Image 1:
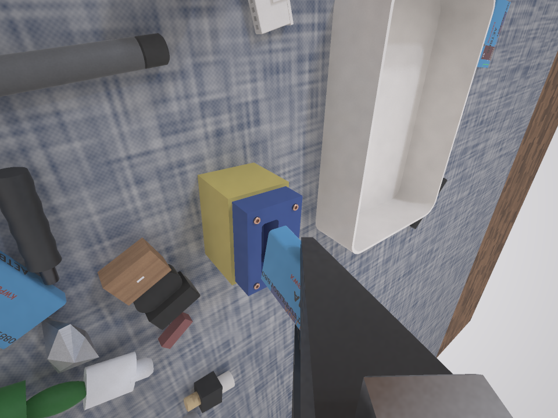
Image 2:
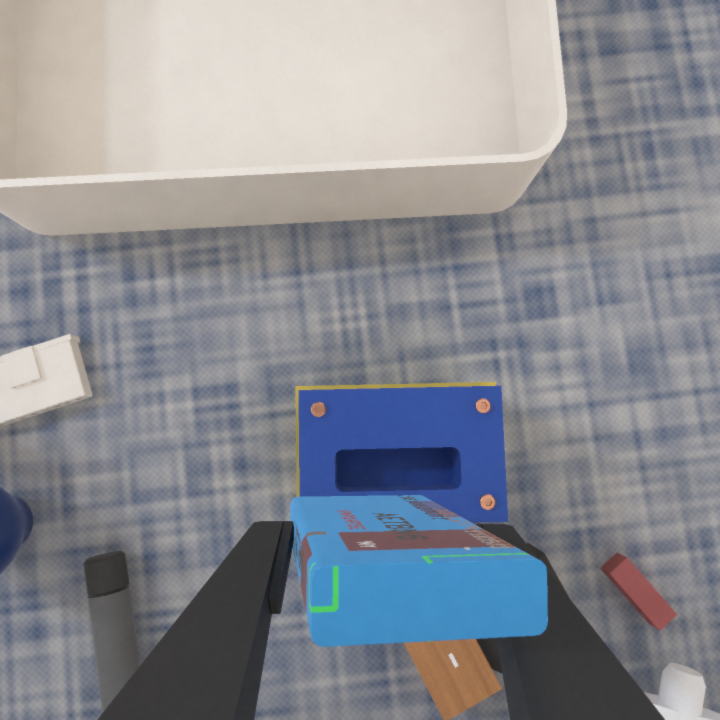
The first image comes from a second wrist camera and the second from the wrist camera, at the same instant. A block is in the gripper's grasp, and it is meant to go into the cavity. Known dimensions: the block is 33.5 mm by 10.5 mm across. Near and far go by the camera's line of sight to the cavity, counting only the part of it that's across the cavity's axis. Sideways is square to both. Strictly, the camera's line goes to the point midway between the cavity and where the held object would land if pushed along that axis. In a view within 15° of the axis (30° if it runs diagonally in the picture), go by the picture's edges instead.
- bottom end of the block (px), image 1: (273, 253)
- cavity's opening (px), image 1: (269, 247)
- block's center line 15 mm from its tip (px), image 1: (291, 274)
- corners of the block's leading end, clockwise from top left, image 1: (269, 230), (287, 224), (277, 273), (260, 280)
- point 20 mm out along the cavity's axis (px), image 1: (291, 266)
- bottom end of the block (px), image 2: (359, 517)
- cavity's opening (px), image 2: (398, 469)
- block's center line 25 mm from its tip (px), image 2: (379, 540)
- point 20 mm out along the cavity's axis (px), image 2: (404, 474)
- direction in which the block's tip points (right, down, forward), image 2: [-0.16, 0.08, 0.98]
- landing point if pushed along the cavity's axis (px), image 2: (359, 508)
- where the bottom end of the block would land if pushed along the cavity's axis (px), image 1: (254, 237)
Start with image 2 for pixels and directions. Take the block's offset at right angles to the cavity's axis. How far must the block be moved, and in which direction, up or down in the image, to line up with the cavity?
10 mm up
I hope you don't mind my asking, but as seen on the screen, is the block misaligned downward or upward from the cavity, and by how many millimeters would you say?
Downward, 10 mm
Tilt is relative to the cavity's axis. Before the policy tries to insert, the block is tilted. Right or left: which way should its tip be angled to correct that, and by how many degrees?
Right, 9 degrees
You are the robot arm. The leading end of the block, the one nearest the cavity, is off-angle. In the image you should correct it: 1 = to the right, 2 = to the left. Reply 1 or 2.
1
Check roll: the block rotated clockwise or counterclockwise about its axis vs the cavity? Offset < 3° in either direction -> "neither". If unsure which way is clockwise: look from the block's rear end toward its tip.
neither
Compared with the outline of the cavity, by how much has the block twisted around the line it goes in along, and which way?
Clockwise, 2°.
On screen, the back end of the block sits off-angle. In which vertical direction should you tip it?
Up
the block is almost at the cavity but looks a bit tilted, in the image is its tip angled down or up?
its tip is angled up.
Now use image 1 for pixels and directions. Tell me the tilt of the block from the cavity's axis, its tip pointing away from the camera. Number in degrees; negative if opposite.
-5
